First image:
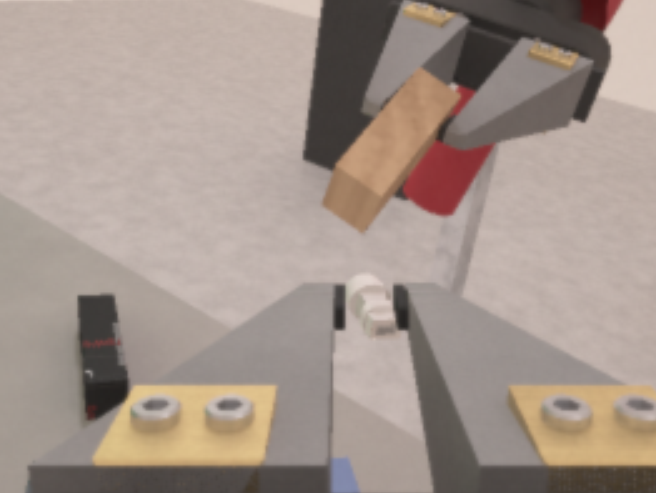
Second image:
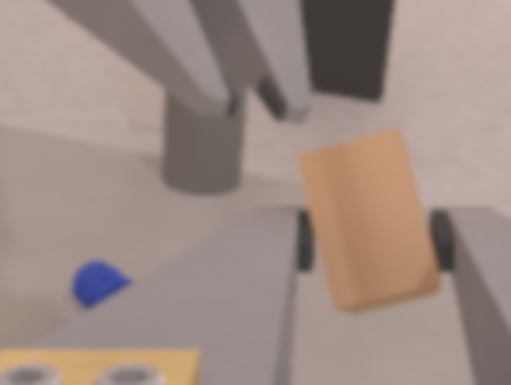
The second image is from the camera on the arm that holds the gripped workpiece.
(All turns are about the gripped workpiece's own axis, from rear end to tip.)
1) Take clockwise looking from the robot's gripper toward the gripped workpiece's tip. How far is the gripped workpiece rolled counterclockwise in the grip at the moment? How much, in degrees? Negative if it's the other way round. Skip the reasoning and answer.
14

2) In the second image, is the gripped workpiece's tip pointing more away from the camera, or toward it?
away

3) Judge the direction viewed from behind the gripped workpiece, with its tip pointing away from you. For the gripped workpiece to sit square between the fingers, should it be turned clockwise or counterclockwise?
clockwise
